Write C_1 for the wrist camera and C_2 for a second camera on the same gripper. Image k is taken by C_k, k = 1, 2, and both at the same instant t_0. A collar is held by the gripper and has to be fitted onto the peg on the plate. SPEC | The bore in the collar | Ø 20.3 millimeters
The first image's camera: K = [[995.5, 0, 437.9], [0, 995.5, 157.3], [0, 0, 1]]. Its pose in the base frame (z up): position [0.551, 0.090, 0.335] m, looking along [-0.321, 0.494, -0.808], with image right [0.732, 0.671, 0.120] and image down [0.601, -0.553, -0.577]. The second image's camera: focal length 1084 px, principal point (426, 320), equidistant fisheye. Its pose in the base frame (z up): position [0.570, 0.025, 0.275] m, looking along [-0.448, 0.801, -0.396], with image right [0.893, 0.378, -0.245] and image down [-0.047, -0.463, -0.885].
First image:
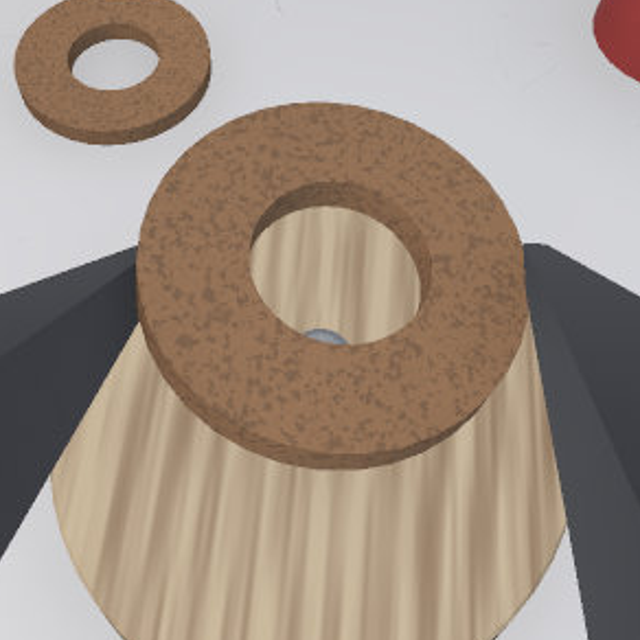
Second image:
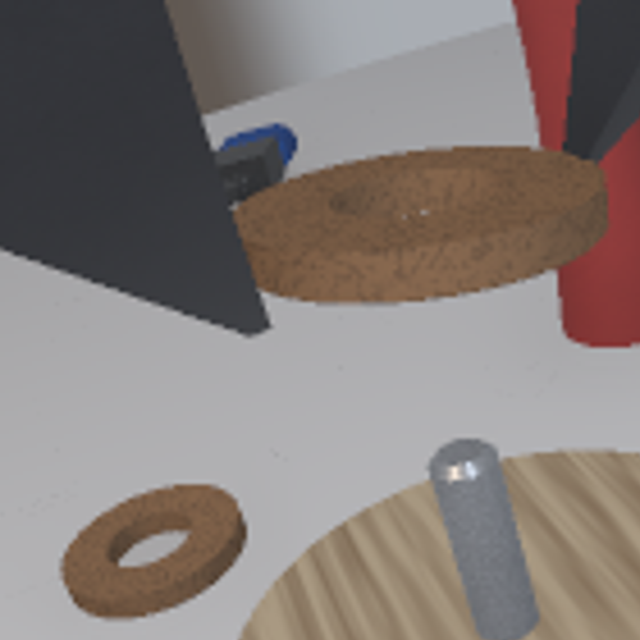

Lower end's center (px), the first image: (333, 282)
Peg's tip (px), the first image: (319, 354)
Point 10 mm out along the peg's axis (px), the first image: (321, 323)
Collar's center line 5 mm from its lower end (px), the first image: (341, 261)
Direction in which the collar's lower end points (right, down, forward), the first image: [-0.25, 0.56, 0.79]
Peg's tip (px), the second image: (460, 451)
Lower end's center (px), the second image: (422, 237)
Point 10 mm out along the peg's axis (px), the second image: (442, 386)
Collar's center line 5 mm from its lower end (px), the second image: (416, 195)
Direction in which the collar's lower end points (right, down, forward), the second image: [0.12, 0.92, 0.36]
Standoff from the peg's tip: 31.9 mm
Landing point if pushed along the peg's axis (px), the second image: (483, 465)
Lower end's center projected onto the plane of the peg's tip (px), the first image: (325, 390)
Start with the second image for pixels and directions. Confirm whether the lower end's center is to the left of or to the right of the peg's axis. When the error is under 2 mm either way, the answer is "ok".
Right
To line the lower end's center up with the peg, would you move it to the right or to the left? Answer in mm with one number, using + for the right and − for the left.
-2.4
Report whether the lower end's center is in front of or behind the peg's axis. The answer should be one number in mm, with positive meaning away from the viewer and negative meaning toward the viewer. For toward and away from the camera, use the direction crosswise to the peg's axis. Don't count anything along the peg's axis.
-4.9
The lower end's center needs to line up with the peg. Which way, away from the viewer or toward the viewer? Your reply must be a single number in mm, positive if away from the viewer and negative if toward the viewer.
4.9
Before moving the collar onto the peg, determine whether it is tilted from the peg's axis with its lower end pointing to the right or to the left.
Left
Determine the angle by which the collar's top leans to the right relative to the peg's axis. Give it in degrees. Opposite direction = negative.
8
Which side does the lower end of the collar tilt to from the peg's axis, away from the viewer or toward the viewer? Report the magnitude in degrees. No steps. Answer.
Toward, 2°
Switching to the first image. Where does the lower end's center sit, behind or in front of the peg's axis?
In front
